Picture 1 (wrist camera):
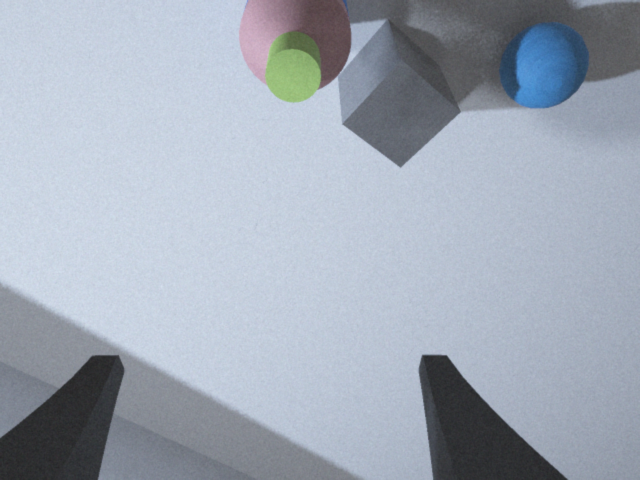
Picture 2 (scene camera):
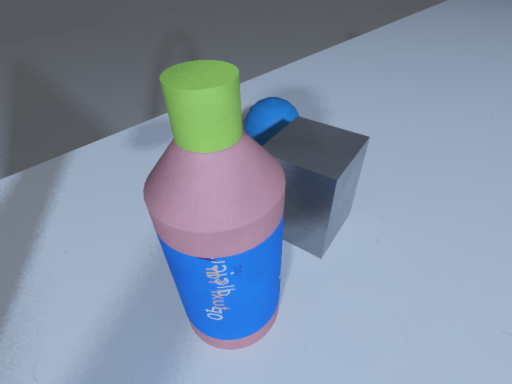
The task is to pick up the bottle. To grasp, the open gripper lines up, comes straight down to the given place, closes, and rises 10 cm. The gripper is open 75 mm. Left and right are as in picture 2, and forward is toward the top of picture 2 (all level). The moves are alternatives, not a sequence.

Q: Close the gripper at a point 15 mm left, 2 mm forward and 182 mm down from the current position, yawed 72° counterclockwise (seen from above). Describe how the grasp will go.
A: It's held firmly, and lifts cleanly.

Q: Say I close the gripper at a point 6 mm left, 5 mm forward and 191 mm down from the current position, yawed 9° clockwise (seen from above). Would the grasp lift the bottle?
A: Yes.

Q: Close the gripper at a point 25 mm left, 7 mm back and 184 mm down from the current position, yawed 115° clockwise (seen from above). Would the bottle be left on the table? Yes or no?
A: Yes
